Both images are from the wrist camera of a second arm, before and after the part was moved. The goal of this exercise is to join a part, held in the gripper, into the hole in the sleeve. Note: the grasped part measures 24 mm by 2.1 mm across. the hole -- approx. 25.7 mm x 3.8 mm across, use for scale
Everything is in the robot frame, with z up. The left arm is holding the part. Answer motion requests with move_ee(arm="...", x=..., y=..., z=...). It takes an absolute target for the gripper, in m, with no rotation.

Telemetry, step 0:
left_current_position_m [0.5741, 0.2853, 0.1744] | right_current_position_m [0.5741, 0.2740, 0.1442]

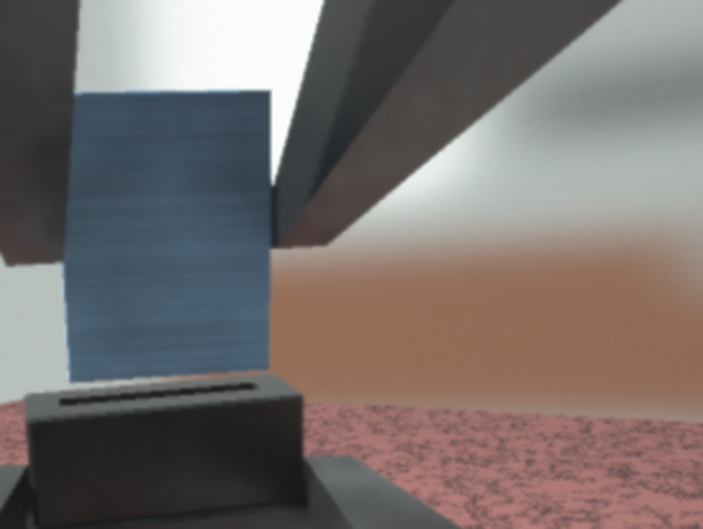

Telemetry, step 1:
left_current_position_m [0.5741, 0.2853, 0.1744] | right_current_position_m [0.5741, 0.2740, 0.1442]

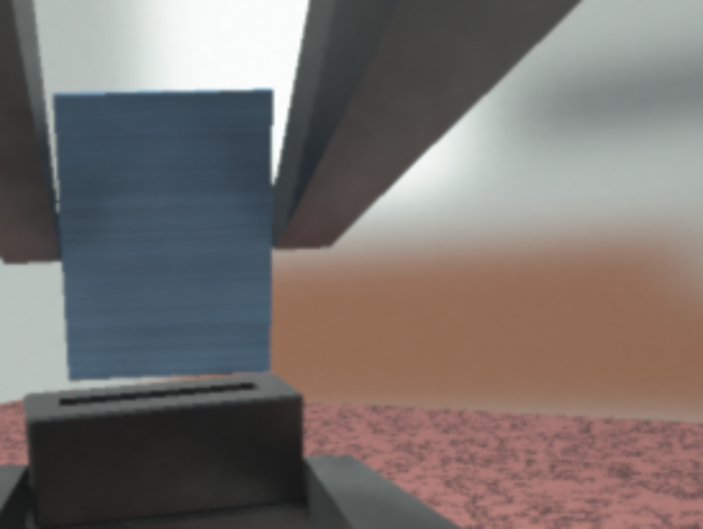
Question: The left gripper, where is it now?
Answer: [0.5741, 0.2853, 0.1744]
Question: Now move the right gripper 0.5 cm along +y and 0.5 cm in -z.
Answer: move_ee(arm="right", x=0.5741, y=0.2790, z=0.1392)
